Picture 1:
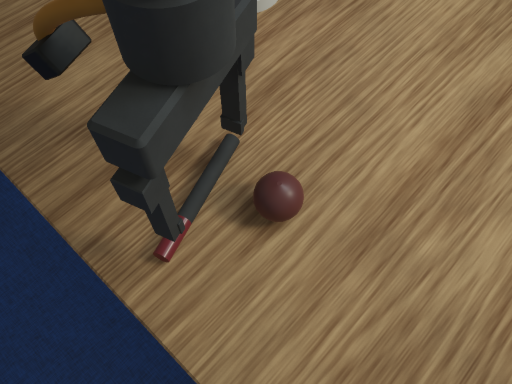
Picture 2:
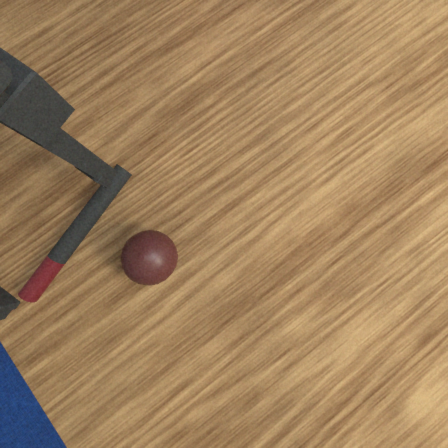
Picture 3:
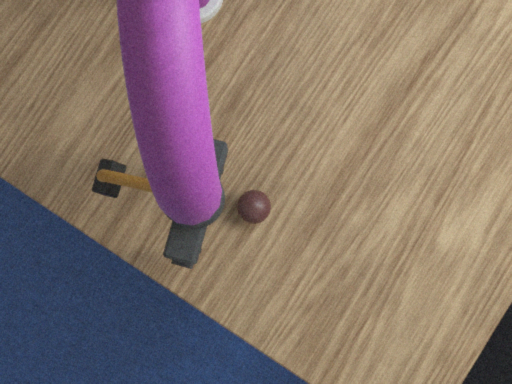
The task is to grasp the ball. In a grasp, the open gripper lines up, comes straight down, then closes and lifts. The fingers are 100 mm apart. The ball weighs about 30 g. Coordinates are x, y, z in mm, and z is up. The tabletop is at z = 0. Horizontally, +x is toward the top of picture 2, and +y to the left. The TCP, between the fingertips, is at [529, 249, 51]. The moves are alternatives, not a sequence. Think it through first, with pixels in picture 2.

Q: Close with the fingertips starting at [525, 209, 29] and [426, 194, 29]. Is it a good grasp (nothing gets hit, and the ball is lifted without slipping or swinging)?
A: Open fingertips: [120, 243] and [135, 371]
Their height above the table: 29 mm
Way in: a finger hits the ball at [129, 241].
Answer: No.

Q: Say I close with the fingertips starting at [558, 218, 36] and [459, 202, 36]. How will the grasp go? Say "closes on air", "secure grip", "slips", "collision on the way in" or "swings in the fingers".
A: Open fingertips: [109, 202] and [123, 330]
Their height above the table: 36 mm
Way in: clear.
The fingers overlap it by 5 mm from their tips.
They meet a corner or a slope.
That's too steep for friction to hold.
Answer: slips

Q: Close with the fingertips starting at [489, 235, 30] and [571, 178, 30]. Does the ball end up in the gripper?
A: Open fingertips: [86, 288] and [161, 188]
Their height above the table: 30 mm
Way in: clear.
The fingers overlap it by 8 mm from their tips.
They meet a corner or a slope.
That's too steep for friction to hold.
Answer: No
